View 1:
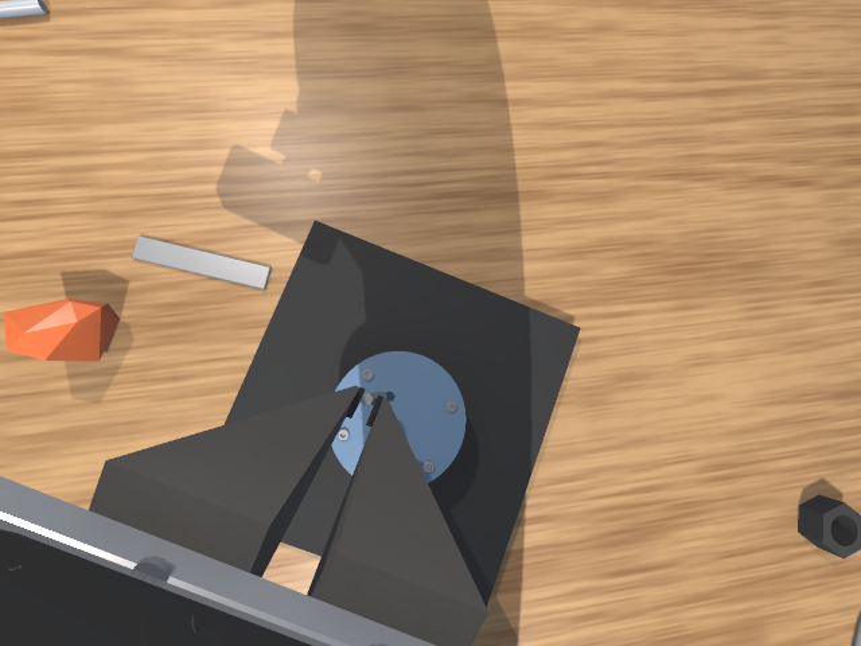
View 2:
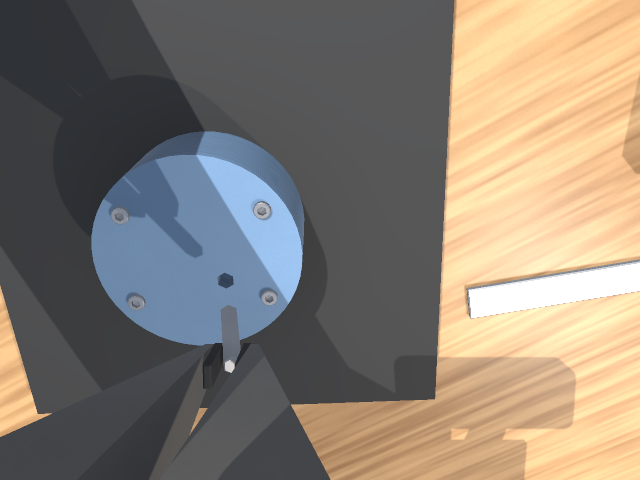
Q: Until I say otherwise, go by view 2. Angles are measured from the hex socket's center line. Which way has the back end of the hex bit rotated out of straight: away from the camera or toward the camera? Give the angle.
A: Toward the camera, 4°

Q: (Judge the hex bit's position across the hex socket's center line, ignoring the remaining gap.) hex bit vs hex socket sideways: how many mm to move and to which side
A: 4.2 mm, left

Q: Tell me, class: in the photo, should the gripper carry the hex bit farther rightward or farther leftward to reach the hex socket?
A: It should carry it farther leftward.

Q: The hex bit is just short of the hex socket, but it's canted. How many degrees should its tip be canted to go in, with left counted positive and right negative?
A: -9°
